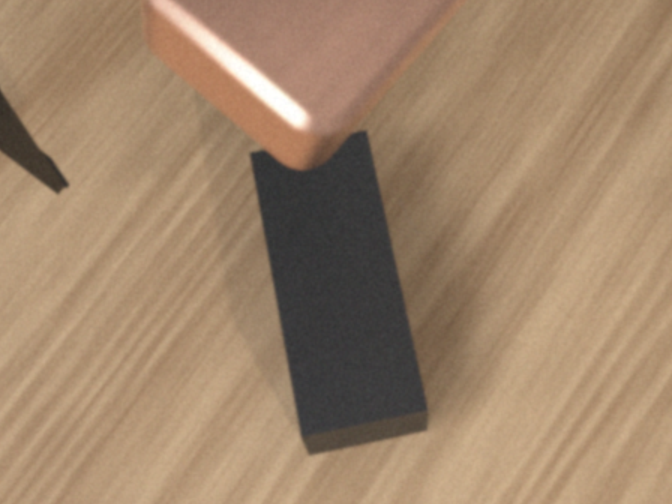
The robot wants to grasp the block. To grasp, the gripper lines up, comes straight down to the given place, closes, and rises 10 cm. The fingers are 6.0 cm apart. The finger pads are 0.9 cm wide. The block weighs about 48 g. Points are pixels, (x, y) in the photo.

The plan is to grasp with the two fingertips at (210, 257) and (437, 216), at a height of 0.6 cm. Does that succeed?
Yes
